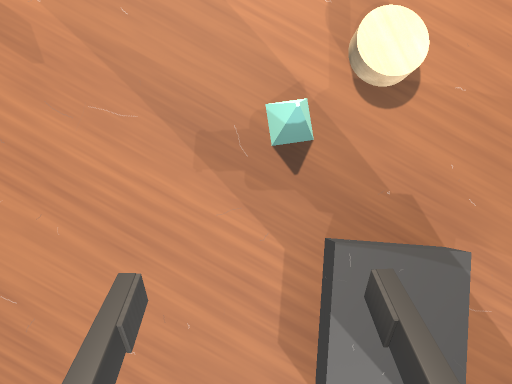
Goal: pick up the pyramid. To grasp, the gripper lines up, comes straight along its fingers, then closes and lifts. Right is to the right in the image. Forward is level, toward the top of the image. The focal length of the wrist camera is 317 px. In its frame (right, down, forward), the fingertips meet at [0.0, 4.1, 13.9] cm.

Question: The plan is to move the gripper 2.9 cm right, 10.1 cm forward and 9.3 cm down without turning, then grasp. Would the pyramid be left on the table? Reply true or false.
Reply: false

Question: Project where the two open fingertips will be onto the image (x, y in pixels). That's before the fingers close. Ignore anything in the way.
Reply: [227, 118] and [356, 117]

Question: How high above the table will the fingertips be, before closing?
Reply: 1.8 cm

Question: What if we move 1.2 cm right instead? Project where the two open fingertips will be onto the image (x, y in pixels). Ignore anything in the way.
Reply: [172, 286] and [393, 282]

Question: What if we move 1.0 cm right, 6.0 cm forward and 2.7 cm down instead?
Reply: [182, 158] and [364, 157]

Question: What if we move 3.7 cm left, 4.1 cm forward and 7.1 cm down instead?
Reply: [125, 196] and [272, 195]

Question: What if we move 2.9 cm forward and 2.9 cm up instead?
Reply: [120, 224] and [396, 220]

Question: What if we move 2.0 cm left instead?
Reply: [97, 287] and [320, 283]

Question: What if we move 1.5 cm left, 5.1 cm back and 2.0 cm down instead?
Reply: [126, 383] and [324, 378]

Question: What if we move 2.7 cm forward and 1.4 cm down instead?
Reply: [155, 223] and [355, 220]

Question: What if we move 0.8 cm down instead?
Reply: [150, 282] and [360, 279]
